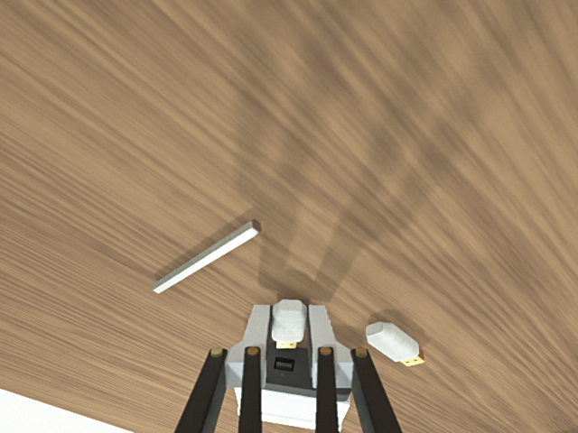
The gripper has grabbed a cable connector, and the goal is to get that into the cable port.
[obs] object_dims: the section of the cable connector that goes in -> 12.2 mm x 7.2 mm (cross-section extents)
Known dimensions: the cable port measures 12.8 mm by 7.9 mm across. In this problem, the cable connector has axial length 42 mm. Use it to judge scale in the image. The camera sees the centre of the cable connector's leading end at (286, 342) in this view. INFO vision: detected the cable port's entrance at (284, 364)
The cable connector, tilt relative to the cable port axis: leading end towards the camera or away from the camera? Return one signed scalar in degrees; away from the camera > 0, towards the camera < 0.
0

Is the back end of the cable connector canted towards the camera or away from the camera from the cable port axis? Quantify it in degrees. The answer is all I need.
0°

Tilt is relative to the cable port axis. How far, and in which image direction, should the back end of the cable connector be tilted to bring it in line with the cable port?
2° to the left

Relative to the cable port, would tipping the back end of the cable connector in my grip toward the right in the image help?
No

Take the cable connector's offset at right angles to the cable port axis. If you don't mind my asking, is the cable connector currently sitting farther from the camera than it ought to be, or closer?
farther

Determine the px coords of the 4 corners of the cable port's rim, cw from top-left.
(275, 356), (294, 359), (293, 372), (273, 368)

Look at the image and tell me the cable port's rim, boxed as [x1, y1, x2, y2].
[273, 356, 294, 372]

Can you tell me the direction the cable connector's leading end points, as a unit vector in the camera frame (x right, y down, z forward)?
[-0.07, 0.74, 0.67]

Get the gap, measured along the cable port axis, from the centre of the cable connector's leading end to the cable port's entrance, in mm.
21.1 mm

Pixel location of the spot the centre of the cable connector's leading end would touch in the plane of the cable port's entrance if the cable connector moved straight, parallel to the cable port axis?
(285, 357)

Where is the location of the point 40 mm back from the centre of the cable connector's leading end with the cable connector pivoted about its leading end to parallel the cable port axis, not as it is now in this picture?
(288, 306)

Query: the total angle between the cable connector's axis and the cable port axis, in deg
2°
